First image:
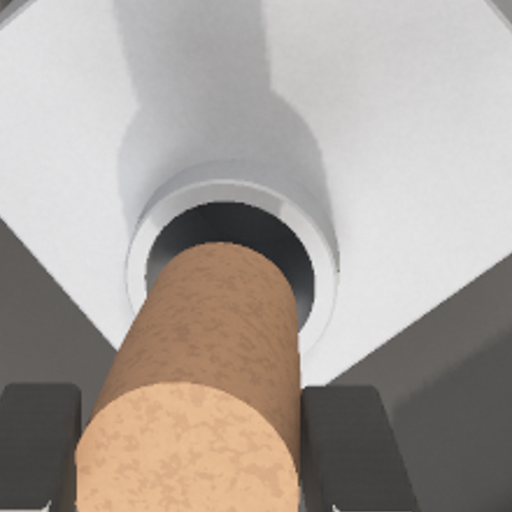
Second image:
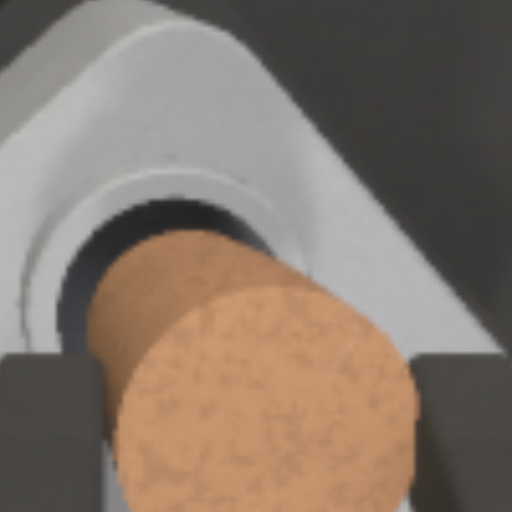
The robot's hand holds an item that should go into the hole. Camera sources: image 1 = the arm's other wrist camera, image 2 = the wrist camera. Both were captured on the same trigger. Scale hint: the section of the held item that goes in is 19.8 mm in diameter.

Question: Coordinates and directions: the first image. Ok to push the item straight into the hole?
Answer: Yes. It's lined up and straight, so push it straight in.
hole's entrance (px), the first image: [229, 282]
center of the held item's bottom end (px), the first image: [223, 311]
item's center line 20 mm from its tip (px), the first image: [201, 408]
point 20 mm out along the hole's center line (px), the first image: [208, 370]
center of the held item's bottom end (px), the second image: [186, 330]
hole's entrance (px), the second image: [172, 314]
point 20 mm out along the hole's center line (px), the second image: [216, 370]
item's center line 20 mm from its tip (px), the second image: [232, 390]
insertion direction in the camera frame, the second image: [-0.13, -0.24, 0.96]
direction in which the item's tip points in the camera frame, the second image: [-0.13, -0.24, 0.96]
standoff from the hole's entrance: 7 mm
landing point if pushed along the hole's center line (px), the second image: [172, 312]
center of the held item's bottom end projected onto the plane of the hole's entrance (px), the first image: [229, 283]
